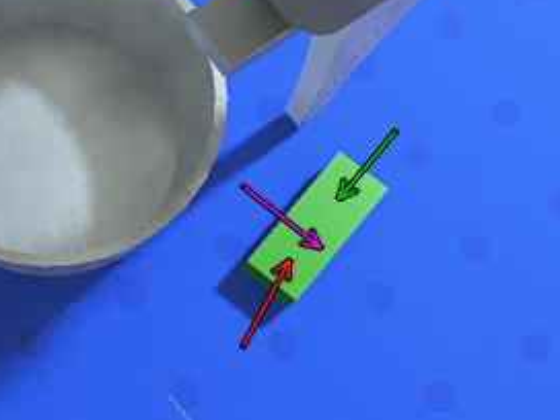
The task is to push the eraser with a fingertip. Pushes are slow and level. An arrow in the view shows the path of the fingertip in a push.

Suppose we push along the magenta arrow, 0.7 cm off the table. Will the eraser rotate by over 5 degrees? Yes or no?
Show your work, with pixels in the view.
The push goes from [243, 186] to [319, 247].
In the view, it goes mostly right.
The center of mass is at [314, 228].
The push's line passes below the center of mass.
Pushing right, below the center of mass, turns it counterclockwise.
Answer: Yes
